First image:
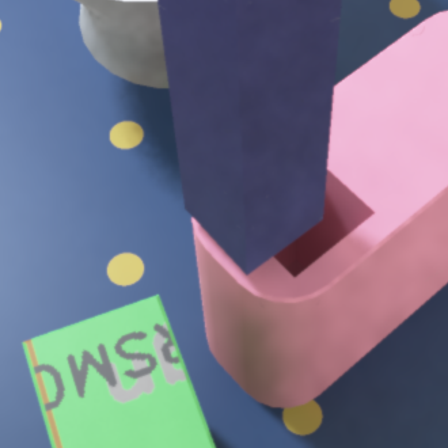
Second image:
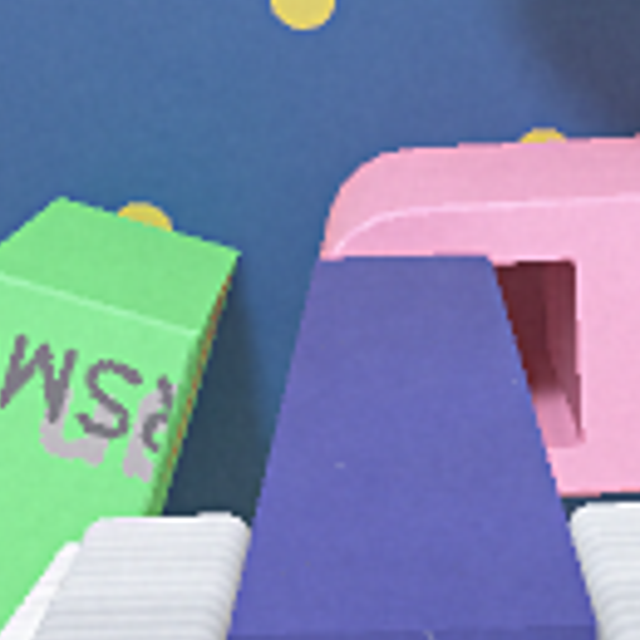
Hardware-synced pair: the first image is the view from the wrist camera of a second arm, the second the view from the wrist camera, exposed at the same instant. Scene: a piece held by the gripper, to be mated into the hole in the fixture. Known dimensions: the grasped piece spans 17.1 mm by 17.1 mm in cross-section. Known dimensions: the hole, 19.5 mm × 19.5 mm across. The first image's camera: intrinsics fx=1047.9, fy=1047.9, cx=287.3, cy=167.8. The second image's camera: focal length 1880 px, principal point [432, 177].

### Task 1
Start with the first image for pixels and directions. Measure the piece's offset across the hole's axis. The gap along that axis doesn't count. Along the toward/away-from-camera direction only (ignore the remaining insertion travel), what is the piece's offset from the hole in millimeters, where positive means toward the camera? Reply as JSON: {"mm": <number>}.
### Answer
{"mm": 3.0}
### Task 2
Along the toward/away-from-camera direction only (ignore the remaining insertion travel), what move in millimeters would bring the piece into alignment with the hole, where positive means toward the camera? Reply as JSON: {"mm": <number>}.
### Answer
{"mm": -3.0}
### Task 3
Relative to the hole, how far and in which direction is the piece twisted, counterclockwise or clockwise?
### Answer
It's twisted 2° clockwise.
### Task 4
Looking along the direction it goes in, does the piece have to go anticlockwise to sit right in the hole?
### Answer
Yes
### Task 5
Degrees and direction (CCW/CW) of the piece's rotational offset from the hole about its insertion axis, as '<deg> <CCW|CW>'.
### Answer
2 CW
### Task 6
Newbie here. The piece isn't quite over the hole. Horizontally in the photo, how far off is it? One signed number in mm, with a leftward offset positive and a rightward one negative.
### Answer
+7.8 mm
